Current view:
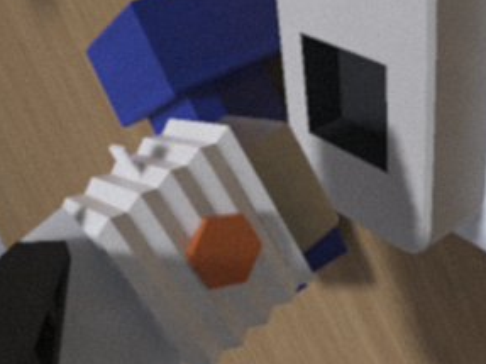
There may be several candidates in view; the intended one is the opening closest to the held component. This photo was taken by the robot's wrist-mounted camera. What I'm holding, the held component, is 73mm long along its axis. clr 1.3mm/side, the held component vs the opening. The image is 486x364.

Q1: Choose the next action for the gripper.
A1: Tilt the held component's tail end 10 degrees up in the image and 7 degrees towards the camera, pivoting on its tip. Twist it 18 degrees clockwise, as seen from its tail end. Shift the held component 4.8 mm up in the image and 4.1 mm away from the camera. Then guide it straight in.

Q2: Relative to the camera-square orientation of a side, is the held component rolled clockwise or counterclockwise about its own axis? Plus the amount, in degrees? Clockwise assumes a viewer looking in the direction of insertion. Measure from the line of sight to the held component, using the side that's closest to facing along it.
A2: Clockwise, 24 degrees

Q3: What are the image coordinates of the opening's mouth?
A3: [343, 101]

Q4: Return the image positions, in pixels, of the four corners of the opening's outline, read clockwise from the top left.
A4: [299, 32], [386, 65], [388, 174], [308, 132]

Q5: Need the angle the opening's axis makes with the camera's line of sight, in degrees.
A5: 54 degrees

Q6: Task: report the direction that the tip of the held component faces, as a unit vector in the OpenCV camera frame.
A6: [0.72, -0.65, 0.26]

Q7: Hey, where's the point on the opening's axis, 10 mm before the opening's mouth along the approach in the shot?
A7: [299, 123]

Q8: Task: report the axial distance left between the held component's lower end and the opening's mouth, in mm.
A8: 18.8 mm

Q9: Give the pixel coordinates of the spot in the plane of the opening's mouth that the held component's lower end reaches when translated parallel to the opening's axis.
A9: [369, 120]

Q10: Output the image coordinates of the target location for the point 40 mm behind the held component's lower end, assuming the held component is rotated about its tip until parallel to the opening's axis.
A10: [56, 290]

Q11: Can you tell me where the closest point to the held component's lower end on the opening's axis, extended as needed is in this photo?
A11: [257, 143]

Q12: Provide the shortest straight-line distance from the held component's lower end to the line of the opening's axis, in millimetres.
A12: 6.3 mm
